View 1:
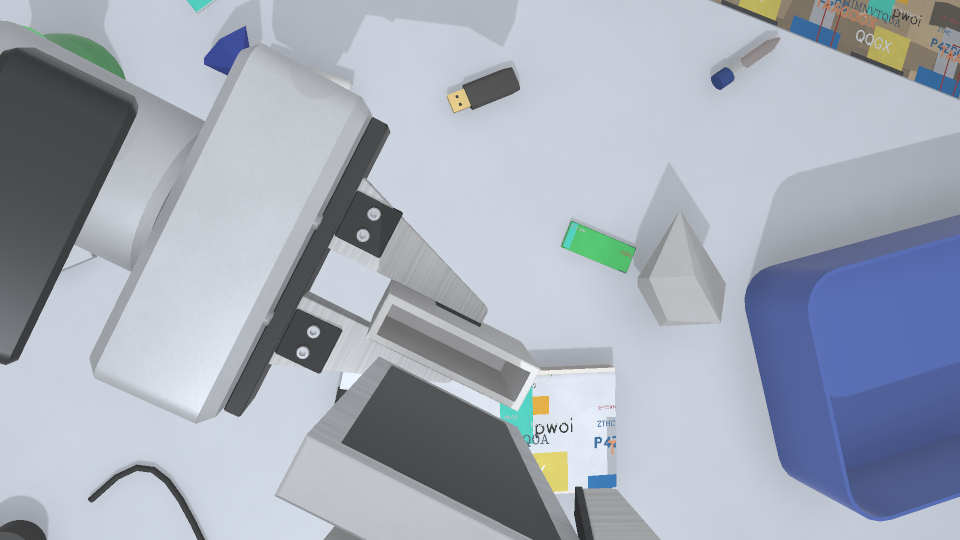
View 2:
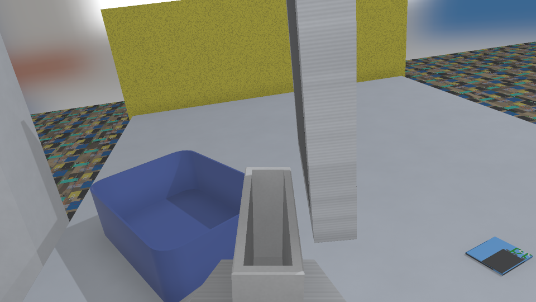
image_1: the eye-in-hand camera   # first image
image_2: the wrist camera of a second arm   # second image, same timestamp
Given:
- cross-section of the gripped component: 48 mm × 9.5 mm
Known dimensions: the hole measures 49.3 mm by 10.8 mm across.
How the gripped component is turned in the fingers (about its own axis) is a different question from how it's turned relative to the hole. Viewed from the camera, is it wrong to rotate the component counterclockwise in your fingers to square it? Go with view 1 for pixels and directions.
No
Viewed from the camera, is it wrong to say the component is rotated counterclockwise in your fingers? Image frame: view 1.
Yes
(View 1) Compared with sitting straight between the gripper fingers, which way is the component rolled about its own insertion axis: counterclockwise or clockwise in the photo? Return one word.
clockwise
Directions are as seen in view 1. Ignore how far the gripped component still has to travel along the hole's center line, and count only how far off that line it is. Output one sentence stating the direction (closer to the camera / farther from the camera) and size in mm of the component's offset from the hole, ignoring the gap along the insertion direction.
The component is 13.7 mm farther from the camera.
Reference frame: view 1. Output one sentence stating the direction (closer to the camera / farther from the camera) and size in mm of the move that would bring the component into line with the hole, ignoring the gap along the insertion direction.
Move it 13.7 mm closer to the camera.
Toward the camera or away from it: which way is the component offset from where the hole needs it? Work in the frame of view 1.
Away
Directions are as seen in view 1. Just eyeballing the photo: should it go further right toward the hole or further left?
It should go further right.
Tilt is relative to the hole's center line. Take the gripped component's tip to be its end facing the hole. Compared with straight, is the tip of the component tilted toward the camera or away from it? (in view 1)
The tip is tilted 8.9° away from the camera.
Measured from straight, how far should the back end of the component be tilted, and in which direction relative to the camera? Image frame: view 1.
8.9°, away from the camera
